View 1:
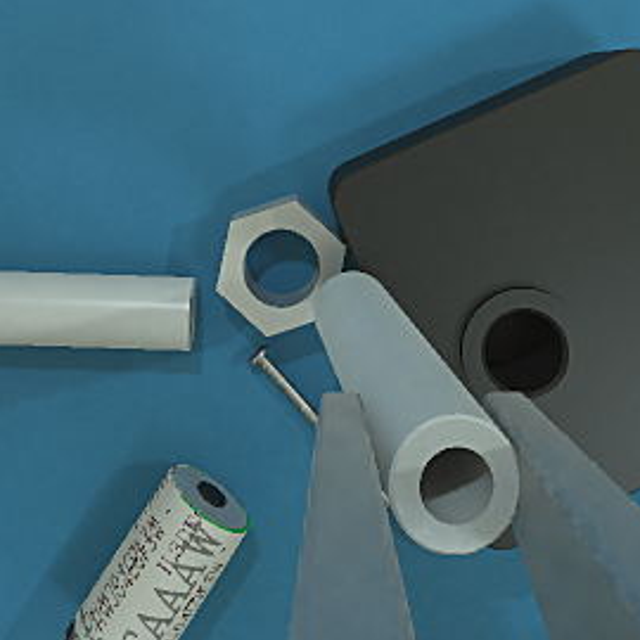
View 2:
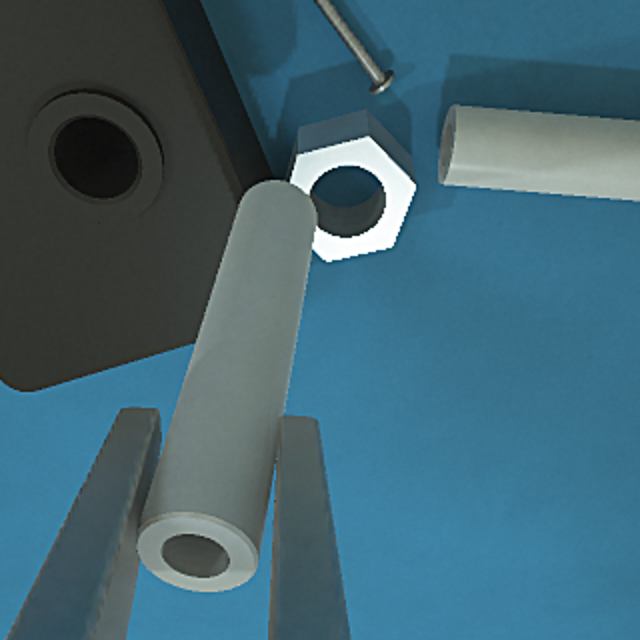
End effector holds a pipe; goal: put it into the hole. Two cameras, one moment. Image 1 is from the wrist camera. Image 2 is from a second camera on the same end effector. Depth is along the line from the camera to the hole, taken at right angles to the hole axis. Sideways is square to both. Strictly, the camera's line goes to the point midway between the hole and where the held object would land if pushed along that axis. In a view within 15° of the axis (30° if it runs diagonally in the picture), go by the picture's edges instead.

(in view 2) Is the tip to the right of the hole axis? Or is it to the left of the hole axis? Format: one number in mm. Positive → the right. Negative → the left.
44.5

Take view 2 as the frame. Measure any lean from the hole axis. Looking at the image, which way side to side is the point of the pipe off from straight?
Right

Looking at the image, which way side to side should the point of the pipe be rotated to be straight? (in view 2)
Left
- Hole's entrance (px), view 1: x=525, y=353
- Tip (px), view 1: x=352, y=311
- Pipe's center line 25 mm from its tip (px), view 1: x=368, y=337
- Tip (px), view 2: x=277, y=217
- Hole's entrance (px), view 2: x=95, y=161
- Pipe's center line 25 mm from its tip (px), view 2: x=263, y=274
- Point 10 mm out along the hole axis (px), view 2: x=86, y=182
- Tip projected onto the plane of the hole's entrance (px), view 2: x=277, y=213
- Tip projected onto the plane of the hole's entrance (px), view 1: x=351, y=309

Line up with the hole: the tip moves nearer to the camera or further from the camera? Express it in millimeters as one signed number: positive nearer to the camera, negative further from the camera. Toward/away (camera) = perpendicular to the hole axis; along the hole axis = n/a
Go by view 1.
-31.1

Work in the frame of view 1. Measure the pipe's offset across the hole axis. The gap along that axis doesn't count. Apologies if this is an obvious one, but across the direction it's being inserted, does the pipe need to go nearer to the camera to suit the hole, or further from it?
further

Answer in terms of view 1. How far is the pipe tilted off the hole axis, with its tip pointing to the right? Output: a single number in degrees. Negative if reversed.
-3.9

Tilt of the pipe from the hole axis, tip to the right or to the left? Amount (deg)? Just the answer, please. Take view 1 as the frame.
3.9° left
